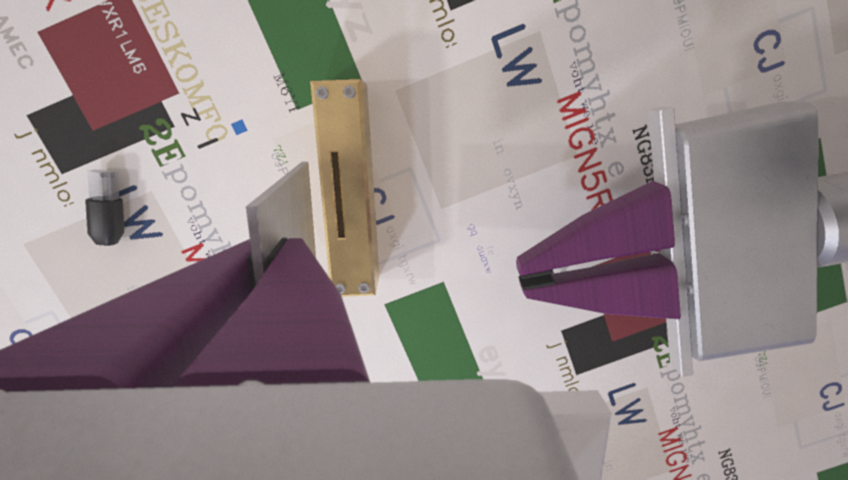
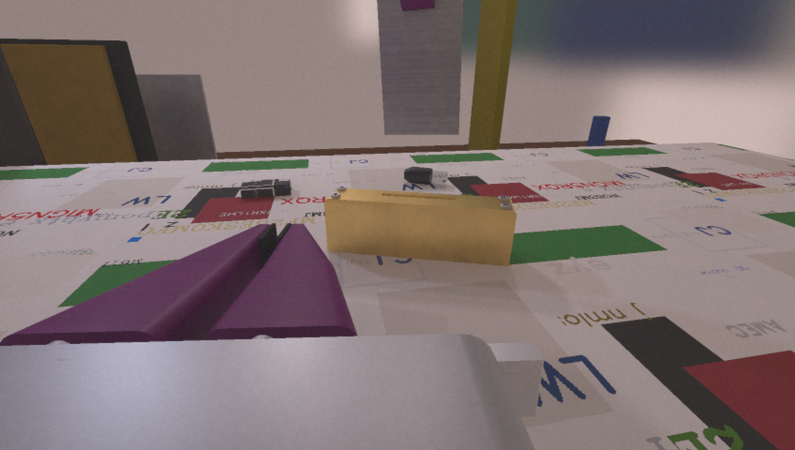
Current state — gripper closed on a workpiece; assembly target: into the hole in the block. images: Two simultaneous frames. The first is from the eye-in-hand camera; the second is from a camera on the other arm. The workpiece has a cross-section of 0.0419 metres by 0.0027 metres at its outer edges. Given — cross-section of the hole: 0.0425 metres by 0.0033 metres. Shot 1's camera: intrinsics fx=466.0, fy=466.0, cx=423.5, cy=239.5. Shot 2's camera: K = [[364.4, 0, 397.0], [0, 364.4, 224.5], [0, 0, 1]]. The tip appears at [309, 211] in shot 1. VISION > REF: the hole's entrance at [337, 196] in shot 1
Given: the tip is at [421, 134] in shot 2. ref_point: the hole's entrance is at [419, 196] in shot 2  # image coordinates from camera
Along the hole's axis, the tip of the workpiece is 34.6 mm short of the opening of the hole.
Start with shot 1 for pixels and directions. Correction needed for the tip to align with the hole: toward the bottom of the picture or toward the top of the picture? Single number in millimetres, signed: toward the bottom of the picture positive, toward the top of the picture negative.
-0.9
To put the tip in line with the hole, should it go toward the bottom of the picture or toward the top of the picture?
up
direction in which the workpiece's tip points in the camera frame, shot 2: [0.04, 0.89, 0.45]
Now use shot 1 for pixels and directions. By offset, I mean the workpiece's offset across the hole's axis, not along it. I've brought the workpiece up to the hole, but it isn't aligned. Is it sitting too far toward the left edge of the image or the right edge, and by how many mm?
The left edge, 6.8 mm
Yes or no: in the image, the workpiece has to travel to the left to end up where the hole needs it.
No
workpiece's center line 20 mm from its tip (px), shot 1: [301, 224]
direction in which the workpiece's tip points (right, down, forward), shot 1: [-0.08, -0.29, 0.95]
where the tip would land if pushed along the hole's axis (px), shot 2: [419, 192]
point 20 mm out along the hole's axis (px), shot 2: [420, 162]
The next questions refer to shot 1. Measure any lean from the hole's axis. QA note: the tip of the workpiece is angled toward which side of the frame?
Left
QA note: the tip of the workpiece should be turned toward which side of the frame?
Right
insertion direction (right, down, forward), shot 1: [-0.03, -0.25, 0.97]
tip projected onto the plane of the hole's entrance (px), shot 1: [324, 198]
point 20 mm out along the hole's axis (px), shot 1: [331, 203]
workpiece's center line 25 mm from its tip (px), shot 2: [420, 87]
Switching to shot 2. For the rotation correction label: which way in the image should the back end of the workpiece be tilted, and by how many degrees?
Right, 3°
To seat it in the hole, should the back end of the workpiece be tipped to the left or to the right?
right
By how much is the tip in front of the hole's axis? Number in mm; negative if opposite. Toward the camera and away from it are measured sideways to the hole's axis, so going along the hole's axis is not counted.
-6.9
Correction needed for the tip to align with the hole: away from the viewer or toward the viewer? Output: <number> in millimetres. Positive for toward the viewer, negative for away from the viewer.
6.9
